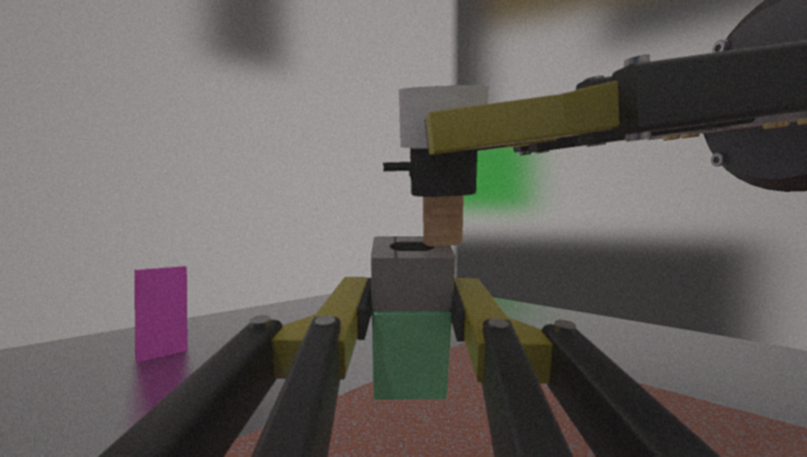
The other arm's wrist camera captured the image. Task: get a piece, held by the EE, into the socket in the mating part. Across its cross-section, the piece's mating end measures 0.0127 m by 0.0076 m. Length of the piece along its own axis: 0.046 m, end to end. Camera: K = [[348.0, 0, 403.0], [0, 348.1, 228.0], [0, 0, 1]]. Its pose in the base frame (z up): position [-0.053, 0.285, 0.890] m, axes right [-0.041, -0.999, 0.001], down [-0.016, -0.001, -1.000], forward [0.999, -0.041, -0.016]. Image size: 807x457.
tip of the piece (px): (442, 242)
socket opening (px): (411, 246)
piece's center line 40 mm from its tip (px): (443, 110)
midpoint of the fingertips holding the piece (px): (423, 139)
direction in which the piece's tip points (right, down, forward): [0.03, 0.96, 0.29]
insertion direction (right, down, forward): [-0.01, 0.96, 0.30]
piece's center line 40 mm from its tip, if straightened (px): (449, 110)
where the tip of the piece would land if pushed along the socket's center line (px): (442, 243)
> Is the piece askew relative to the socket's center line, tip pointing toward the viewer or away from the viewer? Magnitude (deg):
toward, 0.1 degrees
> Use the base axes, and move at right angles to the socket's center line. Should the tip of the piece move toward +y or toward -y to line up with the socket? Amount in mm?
+y, 10 mm
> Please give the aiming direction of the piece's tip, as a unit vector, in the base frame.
[0.27, -0.04, -0.96]
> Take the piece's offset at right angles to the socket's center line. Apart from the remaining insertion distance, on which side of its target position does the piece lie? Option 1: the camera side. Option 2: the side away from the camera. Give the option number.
2
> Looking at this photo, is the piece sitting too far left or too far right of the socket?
It's sitting too far right.
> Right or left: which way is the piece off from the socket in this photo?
It's off to the right.
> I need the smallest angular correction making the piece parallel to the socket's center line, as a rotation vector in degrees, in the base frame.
[2, 0, 1]
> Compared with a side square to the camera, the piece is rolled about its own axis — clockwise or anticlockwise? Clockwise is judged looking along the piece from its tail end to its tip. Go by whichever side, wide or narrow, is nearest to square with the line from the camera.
anticlockwise
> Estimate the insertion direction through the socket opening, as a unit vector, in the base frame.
[0.28, 0.00, -0.96]
